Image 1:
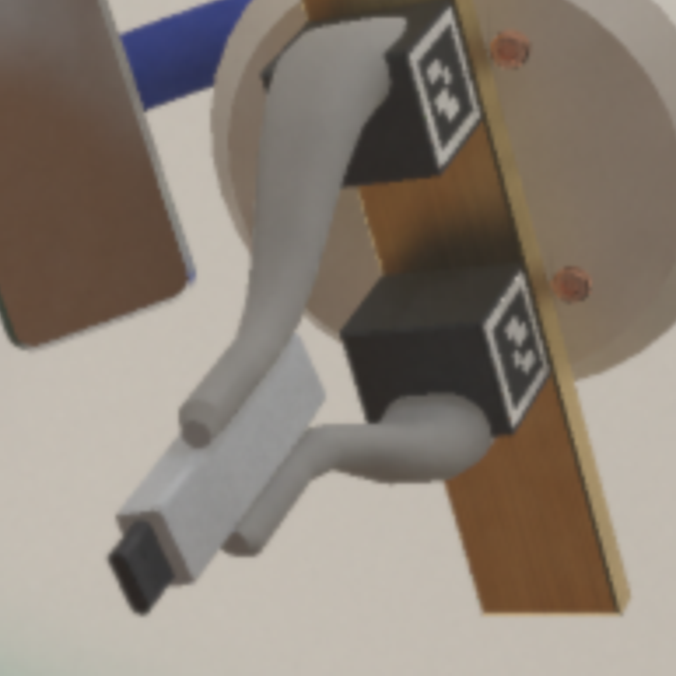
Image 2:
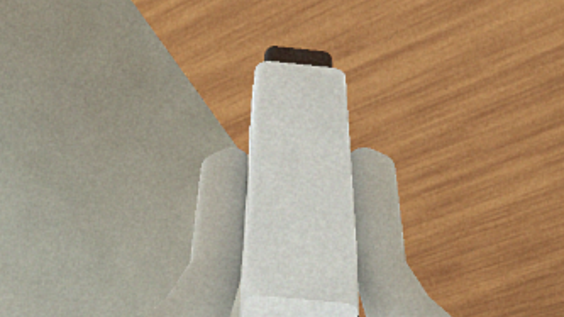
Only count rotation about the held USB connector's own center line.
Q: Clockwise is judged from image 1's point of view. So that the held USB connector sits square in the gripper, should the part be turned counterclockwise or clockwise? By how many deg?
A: 7° clockwise

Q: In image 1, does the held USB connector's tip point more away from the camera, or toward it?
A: Toward
